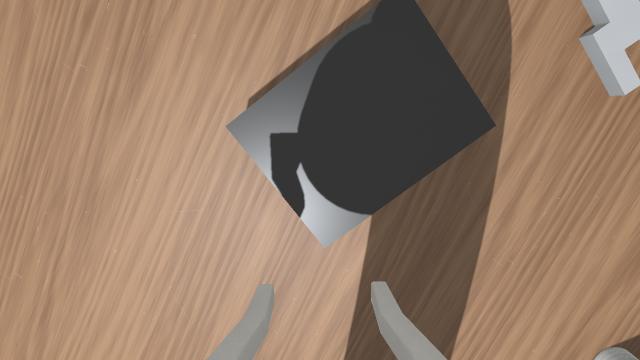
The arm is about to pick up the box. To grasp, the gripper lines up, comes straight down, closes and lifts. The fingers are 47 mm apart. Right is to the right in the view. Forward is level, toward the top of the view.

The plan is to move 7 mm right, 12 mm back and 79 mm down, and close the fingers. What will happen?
The fingers miss it, and close on air.
